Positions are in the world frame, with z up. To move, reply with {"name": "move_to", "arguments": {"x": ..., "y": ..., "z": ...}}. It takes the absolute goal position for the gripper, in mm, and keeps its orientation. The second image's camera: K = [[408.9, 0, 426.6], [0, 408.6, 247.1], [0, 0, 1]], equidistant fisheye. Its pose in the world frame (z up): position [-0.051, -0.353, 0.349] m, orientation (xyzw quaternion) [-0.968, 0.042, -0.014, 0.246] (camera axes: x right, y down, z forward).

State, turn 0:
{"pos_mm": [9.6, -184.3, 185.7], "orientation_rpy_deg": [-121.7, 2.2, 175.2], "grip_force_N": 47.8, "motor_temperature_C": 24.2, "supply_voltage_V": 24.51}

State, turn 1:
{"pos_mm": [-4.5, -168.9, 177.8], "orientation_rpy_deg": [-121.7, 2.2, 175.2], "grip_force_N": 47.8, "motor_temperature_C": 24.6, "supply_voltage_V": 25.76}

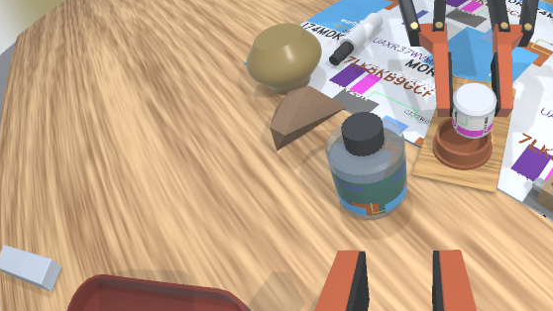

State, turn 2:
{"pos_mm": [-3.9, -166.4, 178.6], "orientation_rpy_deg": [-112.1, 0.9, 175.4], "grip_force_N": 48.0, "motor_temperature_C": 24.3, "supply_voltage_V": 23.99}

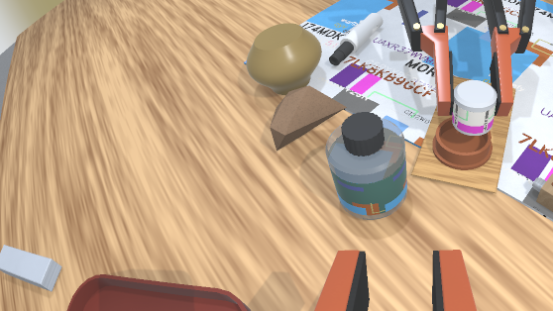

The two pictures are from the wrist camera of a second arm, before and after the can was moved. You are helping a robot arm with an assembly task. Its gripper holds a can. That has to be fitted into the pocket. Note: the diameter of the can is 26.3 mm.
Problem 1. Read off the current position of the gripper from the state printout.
[-3.9, -166.4, 178.6]

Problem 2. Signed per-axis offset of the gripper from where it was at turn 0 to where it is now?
[-13.5, 17.9, -7.1]

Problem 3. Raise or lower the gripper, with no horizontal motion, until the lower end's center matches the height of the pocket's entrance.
{"name": "move_to", "arguments": {"x": -3.9, "y": -166.4, "z": 172.7}}
